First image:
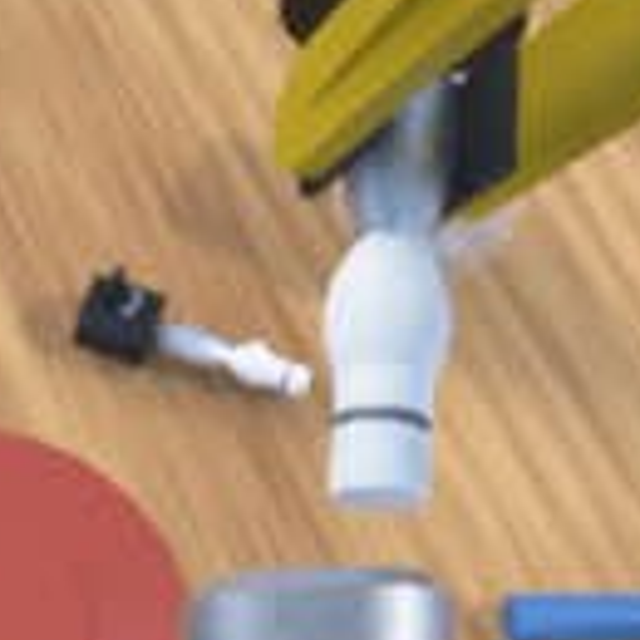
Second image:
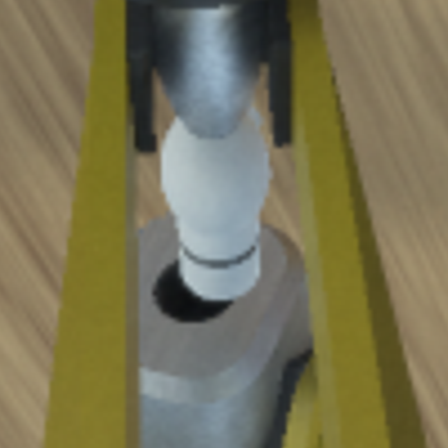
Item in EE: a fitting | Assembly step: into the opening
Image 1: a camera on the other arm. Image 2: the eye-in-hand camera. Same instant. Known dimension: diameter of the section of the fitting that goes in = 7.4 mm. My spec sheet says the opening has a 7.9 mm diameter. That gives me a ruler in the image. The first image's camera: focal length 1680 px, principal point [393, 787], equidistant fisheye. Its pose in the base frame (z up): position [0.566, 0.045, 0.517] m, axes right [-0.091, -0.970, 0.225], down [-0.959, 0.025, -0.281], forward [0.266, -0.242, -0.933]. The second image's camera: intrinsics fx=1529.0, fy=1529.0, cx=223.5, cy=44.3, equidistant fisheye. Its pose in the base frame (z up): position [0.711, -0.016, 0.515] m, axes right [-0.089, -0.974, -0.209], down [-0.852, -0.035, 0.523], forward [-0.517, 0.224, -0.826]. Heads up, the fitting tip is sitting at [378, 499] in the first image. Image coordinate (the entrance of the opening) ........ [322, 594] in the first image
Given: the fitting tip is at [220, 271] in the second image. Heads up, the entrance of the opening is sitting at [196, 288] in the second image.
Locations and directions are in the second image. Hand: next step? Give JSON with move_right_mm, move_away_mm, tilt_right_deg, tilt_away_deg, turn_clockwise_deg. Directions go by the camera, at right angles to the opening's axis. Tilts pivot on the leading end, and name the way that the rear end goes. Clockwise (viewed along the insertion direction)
{"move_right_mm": -2.7, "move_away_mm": 3.9, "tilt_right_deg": -6, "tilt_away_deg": 1, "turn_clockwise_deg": 0}
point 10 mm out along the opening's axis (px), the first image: [318, 463]
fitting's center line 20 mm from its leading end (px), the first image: [391, 253]
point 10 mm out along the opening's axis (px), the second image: [180, 224]
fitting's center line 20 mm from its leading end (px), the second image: [212, 123]
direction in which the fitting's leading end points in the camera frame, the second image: [0.03, 0.73, 0.68]
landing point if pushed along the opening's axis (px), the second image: [229, 312]
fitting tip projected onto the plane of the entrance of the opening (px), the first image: [382, 587]
